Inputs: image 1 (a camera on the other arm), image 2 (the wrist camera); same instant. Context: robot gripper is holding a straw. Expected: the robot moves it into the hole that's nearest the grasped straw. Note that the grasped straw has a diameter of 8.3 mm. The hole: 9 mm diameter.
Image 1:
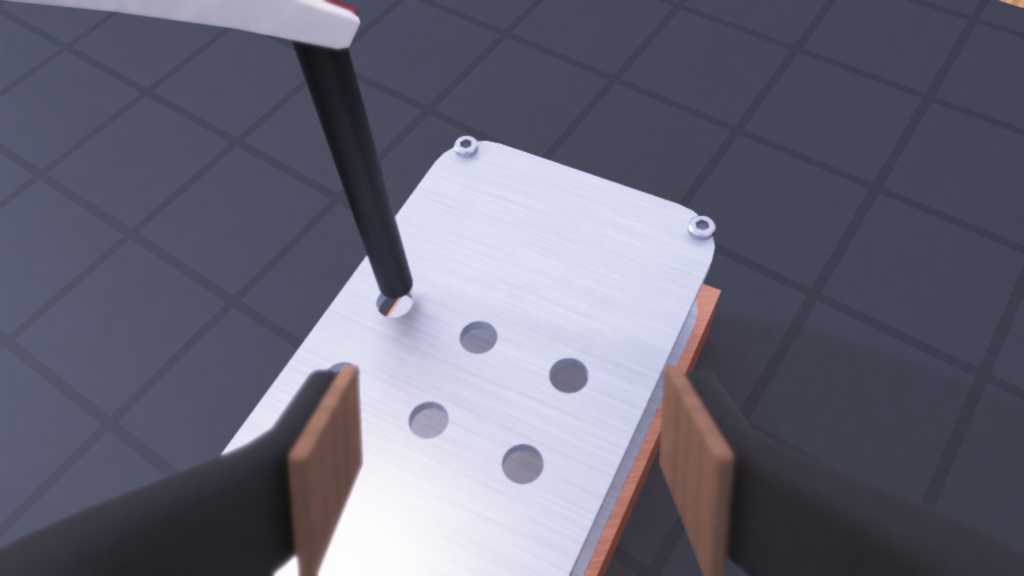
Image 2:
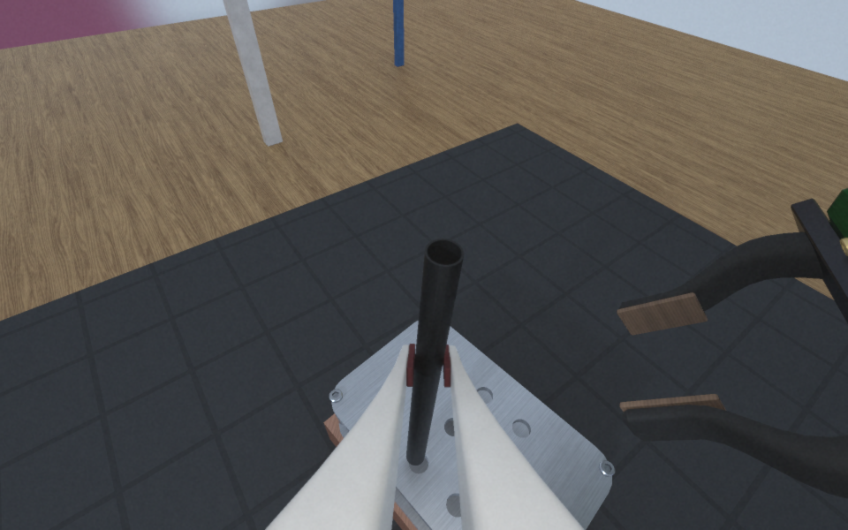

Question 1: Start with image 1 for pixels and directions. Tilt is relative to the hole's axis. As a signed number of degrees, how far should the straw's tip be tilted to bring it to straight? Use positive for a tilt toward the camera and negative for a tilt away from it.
+2°
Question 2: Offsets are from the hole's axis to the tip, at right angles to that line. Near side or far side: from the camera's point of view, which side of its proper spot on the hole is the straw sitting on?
Far side
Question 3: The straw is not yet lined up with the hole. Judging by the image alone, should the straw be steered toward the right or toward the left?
Toward the left
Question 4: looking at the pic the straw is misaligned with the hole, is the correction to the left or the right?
to the left
